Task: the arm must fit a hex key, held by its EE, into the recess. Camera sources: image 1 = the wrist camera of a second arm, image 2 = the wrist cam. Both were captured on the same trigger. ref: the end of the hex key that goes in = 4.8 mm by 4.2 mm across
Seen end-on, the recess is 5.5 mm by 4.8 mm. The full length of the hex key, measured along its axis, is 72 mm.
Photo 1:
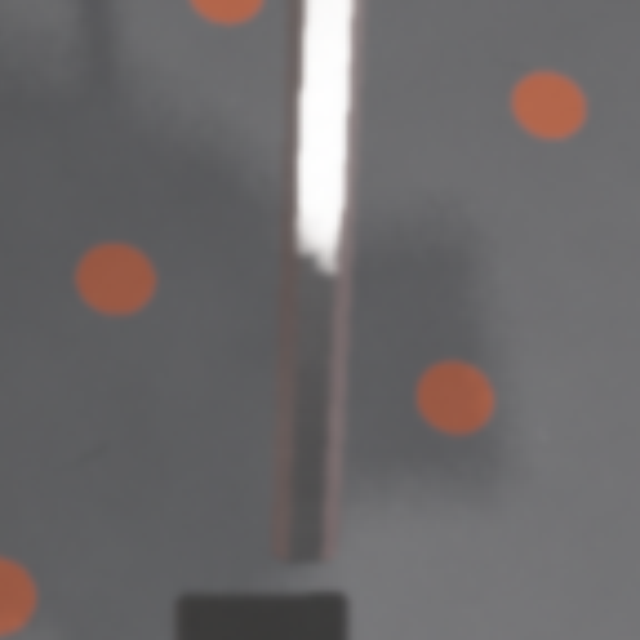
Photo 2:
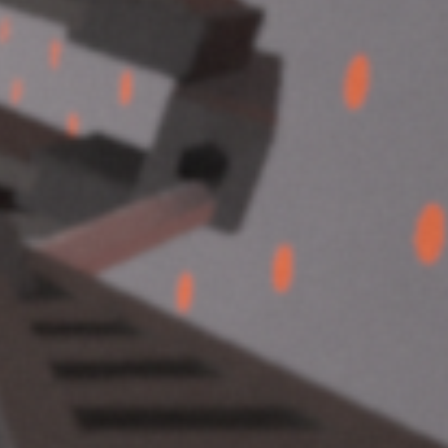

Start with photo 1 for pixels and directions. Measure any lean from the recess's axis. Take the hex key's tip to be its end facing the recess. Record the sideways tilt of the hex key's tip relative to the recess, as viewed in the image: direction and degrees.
Left, 2°

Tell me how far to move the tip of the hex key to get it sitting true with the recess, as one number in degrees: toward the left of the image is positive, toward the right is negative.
-2°

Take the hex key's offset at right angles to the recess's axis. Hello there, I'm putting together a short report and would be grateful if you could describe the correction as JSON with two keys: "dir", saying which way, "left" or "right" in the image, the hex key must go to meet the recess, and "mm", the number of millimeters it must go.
{"dir": "left", "mm": 3}

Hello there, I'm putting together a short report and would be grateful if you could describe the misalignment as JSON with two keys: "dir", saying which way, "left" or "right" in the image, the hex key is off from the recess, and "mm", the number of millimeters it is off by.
{"dir": "right", "mm": 3}

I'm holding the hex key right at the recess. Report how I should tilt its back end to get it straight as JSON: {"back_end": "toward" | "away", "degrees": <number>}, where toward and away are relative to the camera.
{"back_end": "away", "degrees": 19}

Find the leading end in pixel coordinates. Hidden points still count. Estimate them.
[304, 556]

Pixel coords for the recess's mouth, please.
[262, 597]

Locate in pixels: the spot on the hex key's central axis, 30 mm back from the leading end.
[323, 83]

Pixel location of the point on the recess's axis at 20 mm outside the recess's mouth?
[261, 306]

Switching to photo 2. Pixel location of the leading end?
[194, 204]

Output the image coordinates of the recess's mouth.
[202, 167]

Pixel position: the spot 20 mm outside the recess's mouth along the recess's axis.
[188, 220]

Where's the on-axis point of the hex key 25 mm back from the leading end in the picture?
[80, 253]

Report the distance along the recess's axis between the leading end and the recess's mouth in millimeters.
3 mm

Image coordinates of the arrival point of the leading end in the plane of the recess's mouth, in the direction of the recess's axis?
[196, 196]

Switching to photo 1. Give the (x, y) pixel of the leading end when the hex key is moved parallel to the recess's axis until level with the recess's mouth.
[304, 597]
